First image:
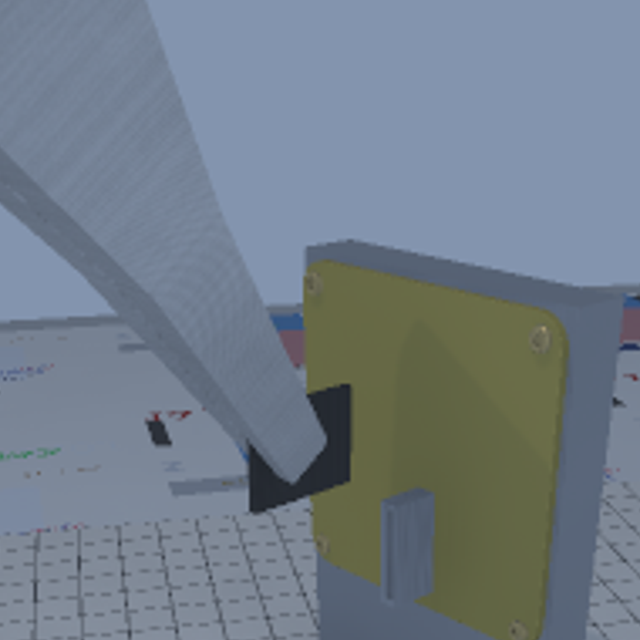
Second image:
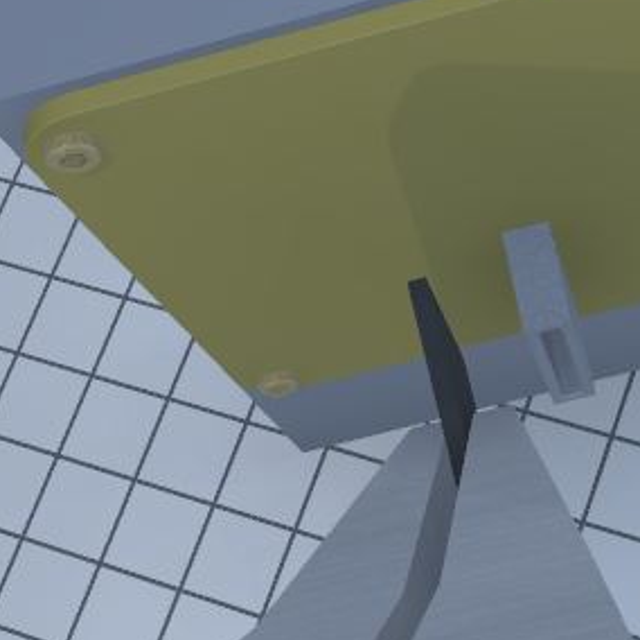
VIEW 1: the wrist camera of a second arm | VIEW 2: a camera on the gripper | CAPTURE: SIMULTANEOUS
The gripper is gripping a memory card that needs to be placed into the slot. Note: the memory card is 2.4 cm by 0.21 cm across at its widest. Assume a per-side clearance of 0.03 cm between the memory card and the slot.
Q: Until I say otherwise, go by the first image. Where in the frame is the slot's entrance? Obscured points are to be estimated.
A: (387, 555)

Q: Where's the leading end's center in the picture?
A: (348, 433)

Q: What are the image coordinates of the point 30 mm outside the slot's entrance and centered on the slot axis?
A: (298, 591)

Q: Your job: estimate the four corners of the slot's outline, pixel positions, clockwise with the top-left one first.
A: (384, 508), (391, 511), (391, 600), (384, 597)

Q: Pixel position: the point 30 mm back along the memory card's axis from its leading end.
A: (256, 462)

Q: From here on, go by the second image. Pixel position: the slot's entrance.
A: (562, 365)

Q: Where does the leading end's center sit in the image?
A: (436, 321)

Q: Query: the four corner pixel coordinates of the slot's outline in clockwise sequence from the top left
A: (538, 334), (559, 328), (583, 393), (564, 398)

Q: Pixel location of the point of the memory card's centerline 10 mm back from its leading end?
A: (456, 401)

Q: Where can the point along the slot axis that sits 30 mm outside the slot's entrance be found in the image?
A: (612, 586)

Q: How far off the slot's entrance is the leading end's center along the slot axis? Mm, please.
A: 2.6 mm

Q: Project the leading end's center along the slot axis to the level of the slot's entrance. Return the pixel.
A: (432, 300)

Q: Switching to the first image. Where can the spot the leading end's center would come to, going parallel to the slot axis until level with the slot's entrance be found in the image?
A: (356, 431)

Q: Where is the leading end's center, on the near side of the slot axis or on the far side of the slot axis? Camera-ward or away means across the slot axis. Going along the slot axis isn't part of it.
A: near side

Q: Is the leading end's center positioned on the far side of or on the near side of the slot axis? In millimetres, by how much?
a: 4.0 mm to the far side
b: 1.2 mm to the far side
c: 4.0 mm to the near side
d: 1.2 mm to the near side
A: c

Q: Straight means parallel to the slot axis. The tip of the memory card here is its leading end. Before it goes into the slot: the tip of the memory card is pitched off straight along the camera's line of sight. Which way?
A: Away from the lens

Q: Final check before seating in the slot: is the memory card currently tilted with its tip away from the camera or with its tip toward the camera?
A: It is tilted with its tip 2° away from the camera.

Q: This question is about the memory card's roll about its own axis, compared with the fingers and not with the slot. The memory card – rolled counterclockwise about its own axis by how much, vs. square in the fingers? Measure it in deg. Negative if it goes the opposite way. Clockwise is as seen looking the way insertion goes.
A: 0

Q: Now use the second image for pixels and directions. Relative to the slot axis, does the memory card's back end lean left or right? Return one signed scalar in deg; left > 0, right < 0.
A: -2

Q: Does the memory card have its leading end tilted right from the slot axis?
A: no
